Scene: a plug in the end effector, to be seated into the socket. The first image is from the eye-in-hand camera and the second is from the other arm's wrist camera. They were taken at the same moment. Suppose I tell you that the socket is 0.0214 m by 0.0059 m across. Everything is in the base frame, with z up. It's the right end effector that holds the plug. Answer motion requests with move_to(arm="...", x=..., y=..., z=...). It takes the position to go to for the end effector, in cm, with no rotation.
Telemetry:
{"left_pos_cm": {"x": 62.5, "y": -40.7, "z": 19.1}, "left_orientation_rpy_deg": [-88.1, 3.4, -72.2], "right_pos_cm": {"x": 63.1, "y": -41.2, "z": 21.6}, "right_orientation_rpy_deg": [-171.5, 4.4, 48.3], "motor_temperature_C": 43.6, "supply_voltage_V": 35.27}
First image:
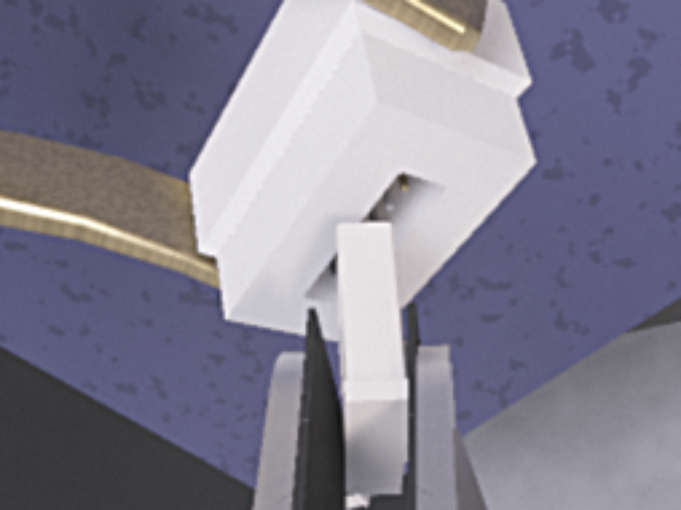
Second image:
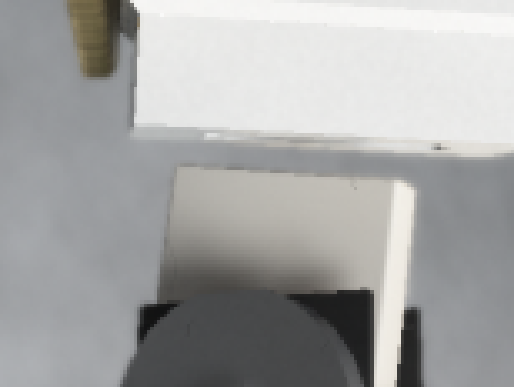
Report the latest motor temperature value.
43.6 C
